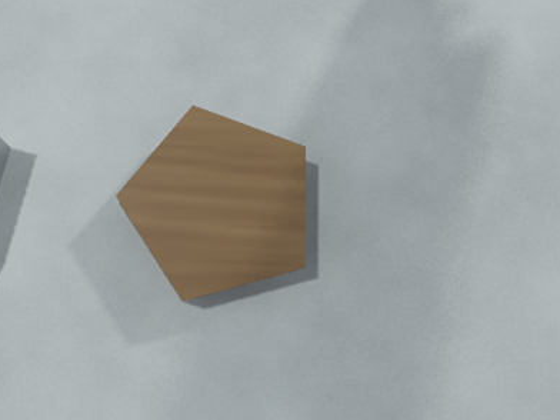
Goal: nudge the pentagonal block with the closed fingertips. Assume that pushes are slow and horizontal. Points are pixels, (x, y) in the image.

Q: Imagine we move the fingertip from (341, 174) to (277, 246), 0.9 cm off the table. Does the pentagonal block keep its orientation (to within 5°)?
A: No.
